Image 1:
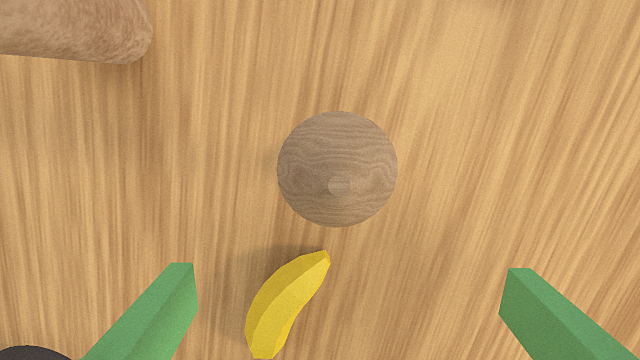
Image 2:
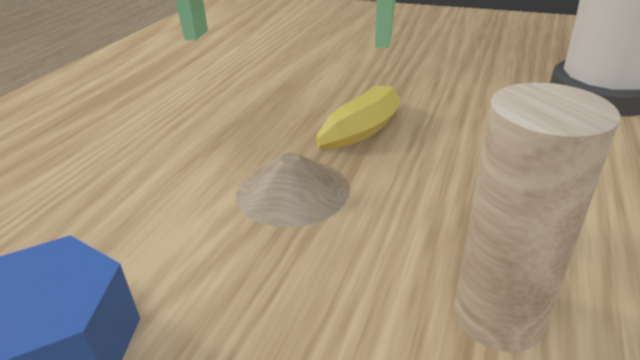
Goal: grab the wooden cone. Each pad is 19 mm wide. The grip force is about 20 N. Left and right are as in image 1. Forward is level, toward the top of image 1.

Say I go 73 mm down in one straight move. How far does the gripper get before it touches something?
All the way
